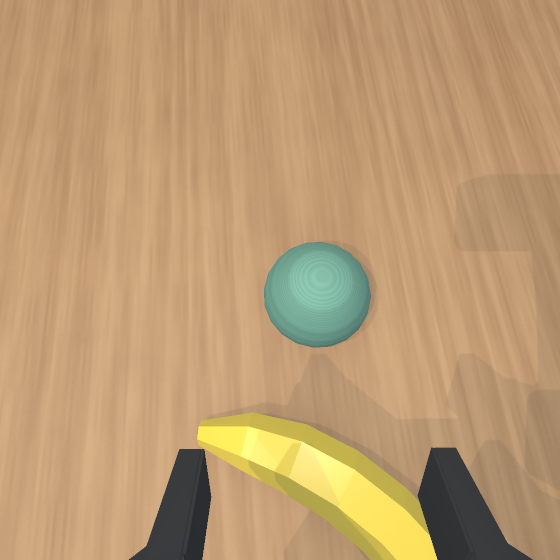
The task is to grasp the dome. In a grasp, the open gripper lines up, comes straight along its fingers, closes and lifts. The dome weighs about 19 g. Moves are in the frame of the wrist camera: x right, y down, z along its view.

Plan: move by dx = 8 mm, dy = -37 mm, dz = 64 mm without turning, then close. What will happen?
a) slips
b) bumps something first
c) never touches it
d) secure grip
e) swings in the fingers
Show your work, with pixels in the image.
Open fingertips: (253, 313) and (389, 312)
Their height above the table: 15 mm
Way in: clear.
The fingers overlap it by 5 mm from their tips.
They meet a corner or a slope.
That's too steep for friction to hold.
Answer: a
